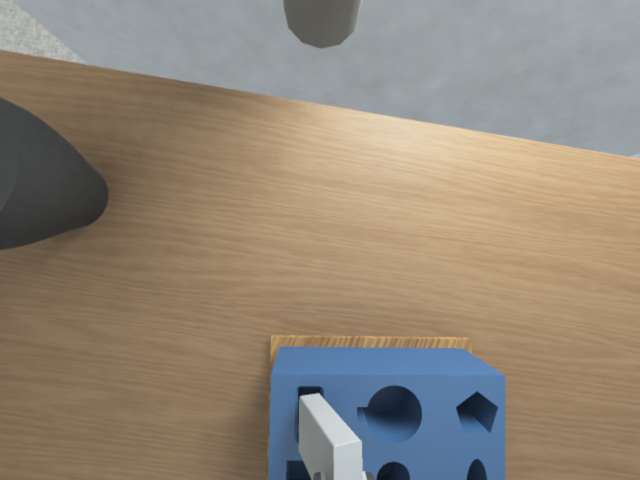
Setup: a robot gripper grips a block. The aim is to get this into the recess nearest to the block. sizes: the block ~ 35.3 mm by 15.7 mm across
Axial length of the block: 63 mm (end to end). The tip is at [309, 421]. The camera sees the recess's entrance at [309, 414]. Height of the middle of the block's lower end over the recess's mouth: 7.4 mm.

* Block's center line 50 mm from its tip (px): [338, 467]
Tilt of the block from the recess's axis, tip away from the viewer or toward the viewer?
Away
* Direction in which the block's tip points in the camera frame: [-0.34, 0.17, 0.93]
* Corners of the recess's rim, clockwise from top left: [298, 388], [321, 388], [320, 440], [296, 440]
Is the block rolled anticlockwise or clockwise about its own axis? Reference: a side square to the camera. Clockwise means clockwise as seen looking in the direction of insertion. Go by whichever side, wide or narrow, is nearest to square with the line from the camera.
Clockwise
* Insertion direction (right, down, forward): [-0.04, 0.04, 1.00]
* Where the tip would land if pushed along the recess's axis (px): [309, 415]
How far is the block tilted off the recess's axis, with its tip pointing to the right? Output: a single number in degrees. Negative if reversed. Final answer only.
-17.5
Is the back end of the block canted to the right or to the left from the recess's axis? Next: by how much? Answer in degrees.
Right, 17.5 degrees
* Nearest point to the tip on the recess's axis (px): [309, 421]
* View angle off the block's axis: 30.1 degrees
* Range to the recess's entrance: 22.9 cm
